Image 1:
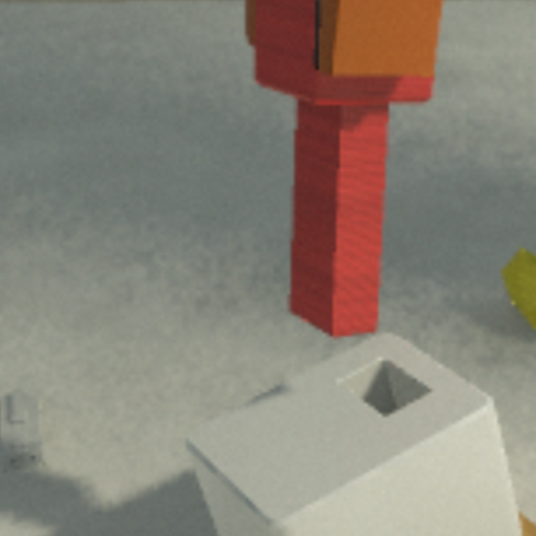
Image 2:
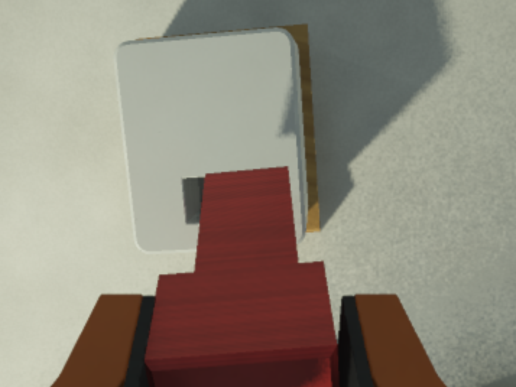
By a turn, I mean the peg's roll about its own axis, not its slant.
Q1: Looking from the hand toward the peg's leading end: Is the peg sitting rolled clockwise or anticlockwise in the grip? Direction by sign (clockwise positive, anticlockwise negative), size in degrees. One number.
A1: -6
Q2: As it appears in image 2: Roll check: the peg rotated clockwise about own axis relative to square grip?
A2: no
